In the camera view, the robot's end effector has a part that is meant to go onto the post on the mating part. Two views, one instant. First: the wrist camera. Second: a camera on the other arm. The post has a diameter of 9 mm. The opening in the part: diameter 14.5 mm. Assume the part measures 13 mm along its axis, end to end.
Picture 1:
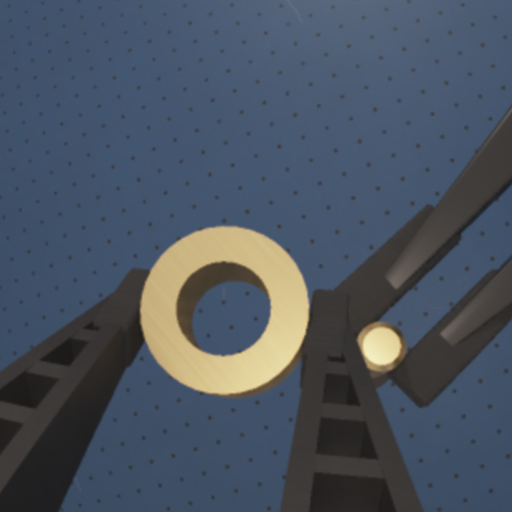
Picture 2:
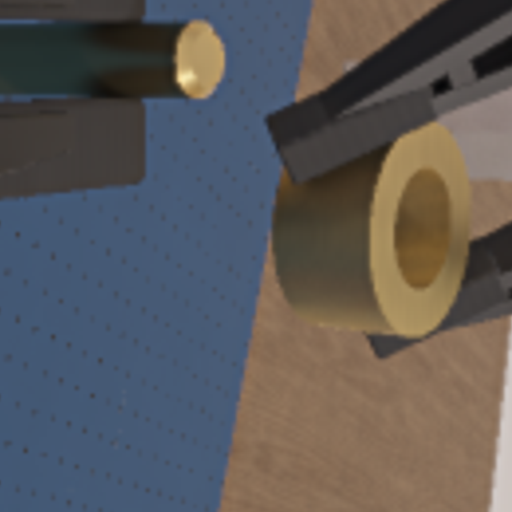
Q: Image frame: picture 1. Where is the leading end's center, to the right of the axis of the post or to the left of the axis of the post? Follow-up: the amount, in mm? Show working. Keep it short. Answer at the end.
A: Leading end at (234, 322), post at (381, 346)
Gap along the axis ≈ 6.6 mm
Pushed straight on, it lands at (239, 327)
Its miss has a component of 142.8 px left
Scale that way ≈ 5.65 px/mm
Offset = 142.8 / 5.65 = 25.3 mm
=> Left, 25.3 mm
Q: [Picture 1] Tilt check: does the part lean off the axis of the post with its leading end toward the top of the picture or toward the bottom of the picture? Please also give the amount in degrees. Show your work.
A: Leading end at (234, 322)
10 mm back along its center line: (226, 312)
If it were straight, that would be at (224, 314)
The difference has a component of 2.7 px toward the top of the picture
At about 6.45 px/mm, that's 2.7 / 6.45 = 0.4 mm
Its rear end leans asin(0.4 / 10) = 2° that way, so its leading end points toward the bottom of the picture
=> Down, 2 degrees
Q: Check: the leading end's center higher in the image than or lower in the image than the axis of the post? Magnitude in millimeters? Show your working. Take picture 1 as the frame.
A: Leading end at (234, 322), post at (381, 346)
Gap along the axis ≈ 6.6 mm
Pushed straight on, it lands at (239, 327)
Its miss has a component of 17.0 px toward the top of the picture
Scale that way ≈ 5.59 px/mm
Offset = 17.0 / 5.59 = 3.0 mm
=> Higher, 3.0 mm
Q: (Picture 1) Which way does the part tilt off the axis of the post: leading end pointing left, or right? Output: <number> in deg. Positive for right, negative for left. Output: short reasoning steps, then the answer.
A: Leading end at (234, 322)
10 mm back along its center line: (226, 312)
If it were straight, that would be at (224, 314)
The difference has a component of 1.2 px right
At about 6.41 px/mm, that's 1.2 / 6.41 = 0.2 mm
Its rear end leans asin(0.2 / 10) = 1° that way, so its leading end points left
=> -1
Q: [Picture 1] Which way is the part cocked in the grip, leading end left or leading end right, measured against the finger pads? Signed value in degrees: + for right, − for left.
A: -1
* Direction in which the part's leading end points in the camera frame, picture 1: [-0.05, 0.33, 0.94]
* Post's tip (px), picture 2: (208, 59)
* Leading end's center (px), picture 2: (329, 220)
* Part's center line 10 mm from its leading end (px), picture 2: (400, 226)
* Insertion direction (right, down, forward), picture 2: [-0.91, 0.00, 0.42]
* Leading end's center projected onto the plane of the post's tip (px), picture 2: (282, 217)
